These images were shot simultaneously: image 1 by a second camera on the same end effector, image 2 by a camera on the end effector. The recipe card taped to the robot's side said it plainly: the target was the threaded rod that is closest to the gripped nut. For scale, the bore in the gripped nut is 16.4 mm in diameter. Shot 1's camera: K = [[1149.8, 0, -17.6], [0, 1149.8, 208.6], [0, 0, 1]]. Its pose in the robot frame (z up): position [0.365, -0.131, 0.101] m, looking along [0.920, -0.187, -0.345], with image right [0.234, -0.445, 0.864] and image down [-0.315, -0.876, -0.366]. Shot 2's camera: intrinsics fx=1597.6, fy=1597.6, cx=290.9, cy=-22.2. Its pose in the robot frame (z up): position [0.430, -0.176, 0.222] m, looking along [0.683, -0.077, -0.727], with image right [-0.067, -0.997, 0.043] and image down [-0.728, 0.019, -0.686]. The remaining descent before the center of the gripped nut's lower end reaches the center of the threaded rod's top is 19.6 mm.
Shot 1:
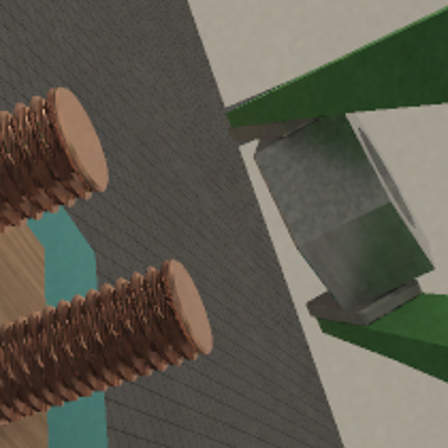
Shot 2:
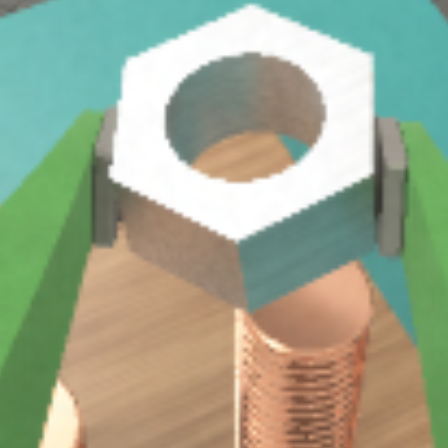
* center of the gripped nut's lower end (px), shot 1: (299, 221)
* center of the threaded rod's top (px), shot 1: (192, 305)
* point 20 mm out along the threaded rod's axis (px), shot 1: (319, 259)
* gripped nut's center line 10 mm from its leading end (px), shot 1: (363, 189)
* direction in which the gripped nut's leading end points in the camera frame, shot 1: [-0.81, 0.46, 0.37]
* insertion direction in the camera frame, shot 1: [-0.86, 0.37, 0.35]
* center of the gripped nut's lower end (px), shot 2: (256, 193)
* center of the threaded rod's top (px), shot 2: (307, 295)
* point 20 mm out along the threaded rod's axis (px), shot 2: (316, 193)
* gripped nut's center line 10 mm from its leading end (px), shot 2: (247, 137)
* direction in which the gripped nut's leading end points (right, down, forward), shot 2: [0.07, 0.67, 0.74]
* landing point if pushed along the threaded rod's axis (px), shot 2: (251, 293)
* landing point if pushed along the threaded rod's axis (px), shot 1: (175, 268)

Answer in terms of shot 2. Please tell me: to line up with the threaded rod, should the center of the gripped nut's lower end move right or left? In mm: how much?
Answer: right, 6.4 mm

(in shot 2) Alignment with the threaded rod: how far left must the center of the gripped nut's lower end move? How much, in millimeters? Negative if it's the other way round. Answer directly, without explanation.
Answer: -6.4

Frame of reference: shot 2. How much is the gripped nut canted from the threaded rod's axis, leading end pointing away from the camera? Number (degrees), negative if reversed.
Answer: +1
